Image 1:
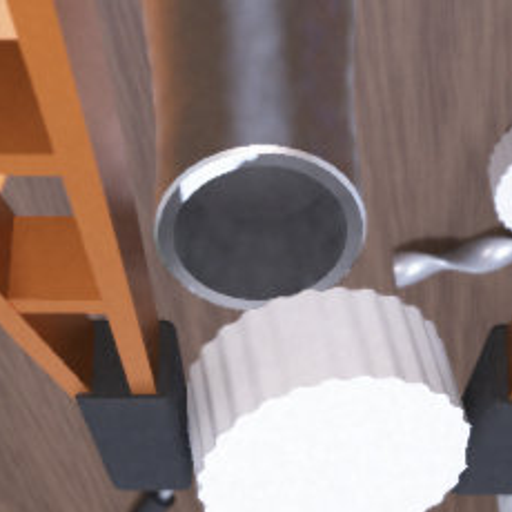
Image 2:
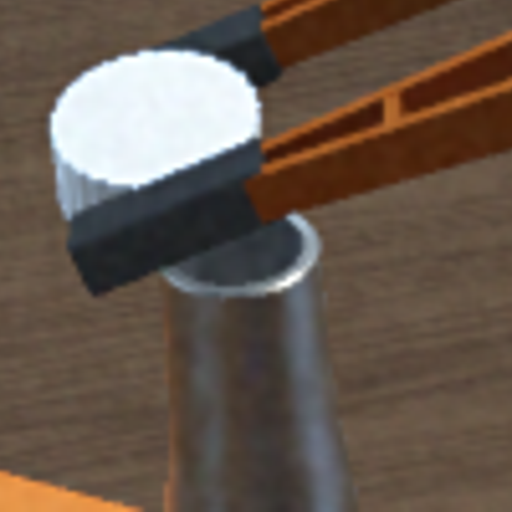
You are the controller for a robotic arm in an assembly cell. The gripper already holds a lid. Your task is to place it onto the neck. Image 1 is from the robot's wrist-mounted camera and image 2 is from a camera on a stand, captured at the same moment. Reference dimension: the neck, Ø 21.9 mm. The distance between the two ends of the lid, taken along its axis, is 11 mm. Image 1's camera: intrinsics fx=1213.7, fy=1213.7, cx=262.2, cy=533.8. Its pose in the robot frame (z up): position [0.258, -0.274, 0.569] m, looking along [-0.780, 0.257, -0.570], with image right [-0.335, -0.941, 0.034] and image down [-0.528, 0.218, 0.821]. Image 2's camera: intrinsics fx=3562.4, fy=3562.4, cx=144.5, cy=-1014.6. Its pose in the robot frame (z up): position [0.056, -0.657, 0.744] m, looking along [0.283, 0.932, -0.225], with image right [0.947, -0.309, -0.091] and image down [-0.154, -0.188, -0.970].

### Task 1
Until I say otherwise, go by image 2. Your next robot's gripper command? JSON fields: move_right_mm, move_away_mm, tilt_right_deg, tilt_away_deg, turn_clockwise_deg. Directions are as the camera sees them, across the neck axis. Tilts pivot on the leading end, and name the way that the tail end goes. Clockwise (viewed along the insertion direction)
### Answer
{"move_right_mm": 9.0, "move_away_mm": 4.5, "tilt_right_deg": 1, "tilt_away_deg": 7, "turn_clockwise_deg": 0}
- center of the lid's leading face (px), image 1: [314, 384]
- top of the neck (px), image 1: [260, 236]
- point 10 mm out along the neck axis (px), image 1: [264, 306]
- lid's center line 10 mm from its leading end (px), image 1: [333, 460]
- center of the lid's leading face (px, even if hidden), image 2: [163, 187]
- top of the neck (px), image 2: [237, 246]
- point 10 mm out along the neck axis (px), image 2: [231, 179]
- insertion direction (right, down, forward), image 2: [0.09, 0.97, 0.23]
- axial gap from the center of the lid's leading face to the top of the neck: 12.7 mm
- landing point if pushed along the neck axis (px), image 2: [171, 273]
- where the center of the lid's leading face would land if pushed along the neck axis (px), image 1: [307, 297]

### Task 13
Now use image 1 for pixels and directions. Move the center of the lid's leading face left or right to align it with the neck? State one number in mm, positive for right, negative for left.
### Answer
-4.6

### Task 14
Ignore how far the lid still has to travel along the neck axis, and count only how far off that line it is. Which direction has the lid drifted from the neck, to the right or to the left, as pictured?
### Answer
It has drifted to the right.
